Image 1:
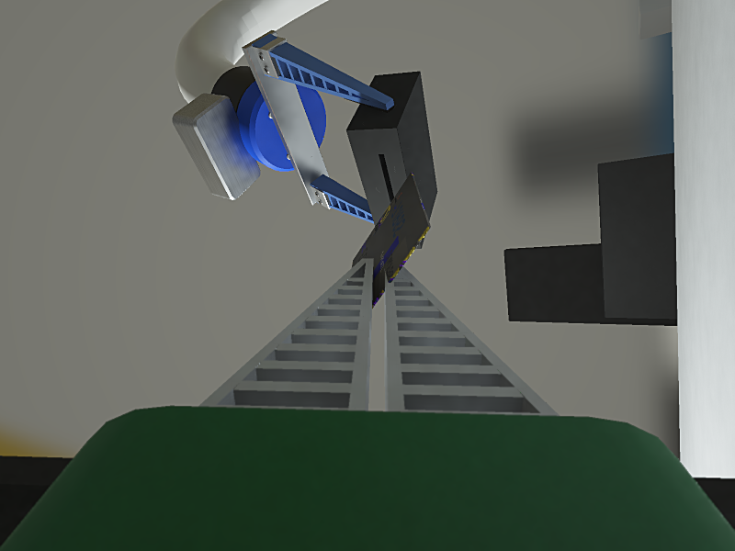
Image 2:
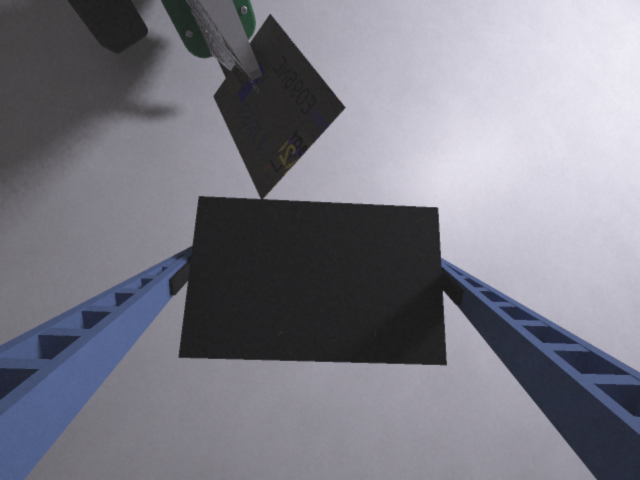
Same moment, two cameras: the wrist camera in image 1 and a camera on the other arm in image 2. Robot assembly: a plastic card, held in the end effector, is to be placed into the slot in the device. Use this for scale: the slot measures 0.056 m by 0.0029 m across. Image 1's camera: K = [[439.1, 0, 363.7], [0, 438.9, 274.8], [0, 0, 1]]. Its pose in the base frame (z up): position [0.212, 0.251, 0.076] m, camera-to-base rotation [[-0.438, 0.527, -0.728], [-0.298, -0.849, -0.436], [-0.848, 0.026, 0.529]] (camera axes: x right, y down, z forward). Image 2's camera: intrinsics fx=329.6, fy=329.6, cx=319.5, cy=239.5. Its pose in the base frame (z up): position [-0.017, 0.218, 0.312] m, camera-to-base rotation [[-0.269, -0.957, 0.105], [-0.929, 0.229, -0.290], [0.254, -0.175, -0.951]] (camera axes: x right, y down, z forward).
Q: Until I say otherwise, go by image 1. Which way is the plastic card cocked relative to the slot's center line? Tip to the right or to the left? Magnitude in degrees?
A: Left, 6 deg
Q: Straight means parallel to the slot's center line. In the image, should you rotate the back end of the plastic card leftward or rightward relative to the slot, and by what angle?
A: Leftward, 6°
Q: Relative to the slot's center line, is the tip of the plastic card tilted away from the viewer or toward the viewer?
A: Away
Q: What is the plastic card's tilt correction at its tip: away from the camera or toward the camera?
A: The tip needs 32° toward the camera.
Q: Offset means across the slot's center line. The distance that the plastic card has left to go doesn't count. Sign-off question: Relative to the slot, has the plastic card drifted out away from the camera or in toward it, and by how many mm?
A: In toward the camera, 9.1 mm
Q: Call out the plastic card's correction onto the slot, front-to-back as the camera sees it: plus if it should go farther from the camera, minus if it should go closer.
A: +9.1 mm
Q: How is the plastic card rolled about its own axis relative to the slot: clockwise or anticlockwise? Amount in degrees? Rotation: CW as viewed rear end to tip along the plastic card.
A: Clockwise, 41 deg
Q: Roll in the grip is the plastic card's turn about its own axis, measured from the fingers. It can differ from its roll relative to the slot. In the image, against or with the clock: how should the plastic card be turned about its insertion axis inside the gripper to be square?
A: against the clock
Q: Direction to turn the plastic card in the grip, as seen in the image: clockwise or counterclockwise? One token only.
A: counterclockwise
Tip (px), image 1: [381, 218]
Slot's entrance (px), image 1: [391, 196]
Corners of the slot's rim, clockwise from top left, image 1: [378, 154], [383, 154], [402, 232], [397, 232]
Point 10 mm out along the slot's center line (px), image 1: [386, 209]
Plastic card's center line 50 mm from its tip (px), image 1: [381, 254]
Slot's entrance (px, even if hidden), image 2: [319, 214]
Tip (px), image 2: [300, 157]
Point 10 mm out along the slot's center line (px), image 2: [320, 191]
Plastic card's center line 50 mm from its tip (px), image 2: [261, 93]
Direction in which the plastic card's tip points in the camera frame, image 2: [0.41, 0.76, -0.49]
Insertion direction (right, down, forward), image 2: [-0.03, 0.97, -0.23]
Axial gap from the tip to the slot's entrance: 26.1 mm
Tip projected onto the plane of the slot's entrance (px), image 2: [297, 216]
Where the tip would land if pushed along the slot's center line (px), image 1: [394, 184]
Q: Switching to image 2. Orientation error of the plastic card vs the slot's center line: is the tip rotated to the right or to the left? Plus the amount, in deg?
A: Right, 25 deg
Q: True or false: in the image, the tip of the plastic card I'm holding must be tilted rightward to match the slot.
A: False
